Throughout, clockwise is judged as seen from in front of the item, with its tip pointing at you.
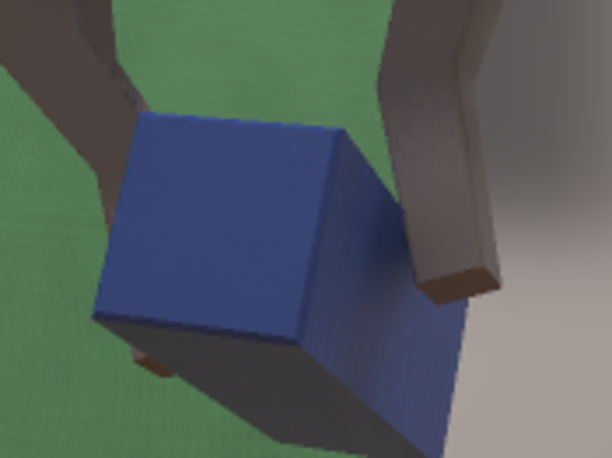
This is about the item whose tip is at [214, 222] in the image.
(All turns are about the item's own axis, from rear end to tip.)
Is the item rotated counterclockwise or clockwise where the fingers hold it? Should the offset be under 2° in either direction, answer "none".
Clockwise

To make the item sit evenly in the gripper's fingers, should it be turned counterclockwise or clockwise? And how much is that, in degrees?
21° counterclockwise
